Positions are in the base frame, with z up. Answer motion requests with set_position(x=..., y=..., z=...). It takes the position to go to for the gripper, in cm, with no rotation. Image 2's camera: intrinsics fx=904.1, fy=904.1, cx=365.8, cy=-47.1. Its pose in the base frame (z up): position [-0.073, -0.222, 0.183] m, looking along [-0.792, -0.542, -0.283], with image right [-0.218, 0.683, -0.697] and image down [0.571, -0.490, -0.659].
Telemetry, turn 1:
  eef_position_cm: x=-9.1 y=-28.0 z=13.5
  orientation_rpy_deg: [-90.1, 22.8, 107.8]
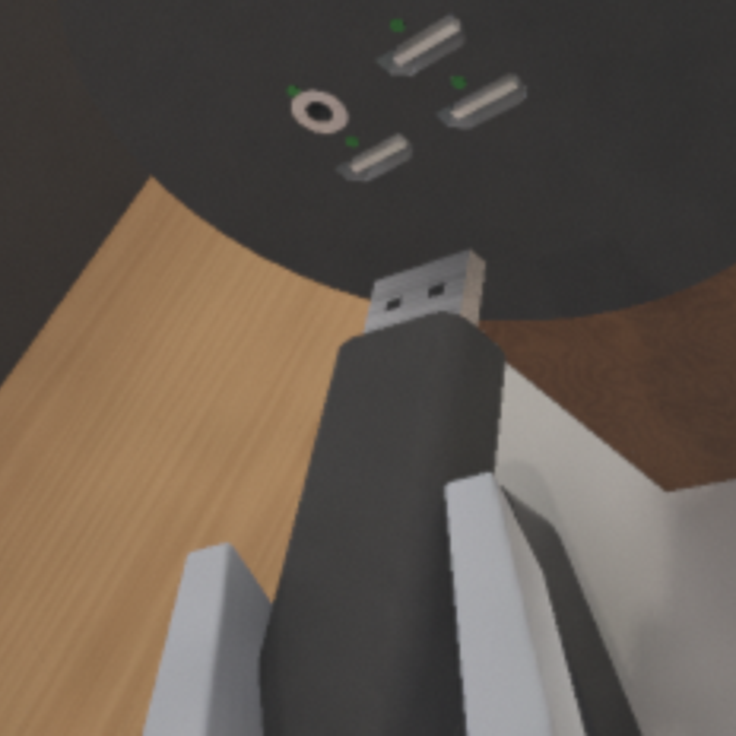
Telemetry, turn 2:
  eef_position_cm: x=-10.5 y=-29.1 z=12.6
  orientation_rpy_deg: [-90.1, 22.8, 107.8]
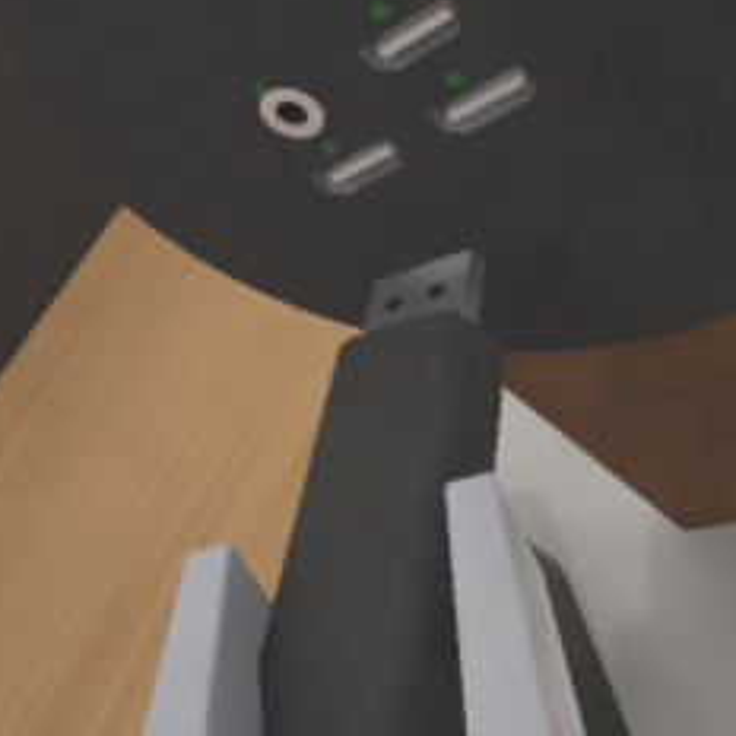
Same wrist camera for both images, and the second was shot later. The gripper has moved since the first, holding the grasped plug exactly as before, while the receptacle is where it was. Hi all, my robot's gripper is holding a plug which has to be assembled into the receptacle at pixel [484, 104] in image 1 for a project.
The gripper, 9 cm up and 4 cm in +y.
set_position(x=-10.5, y=-25.1, z=21.6)
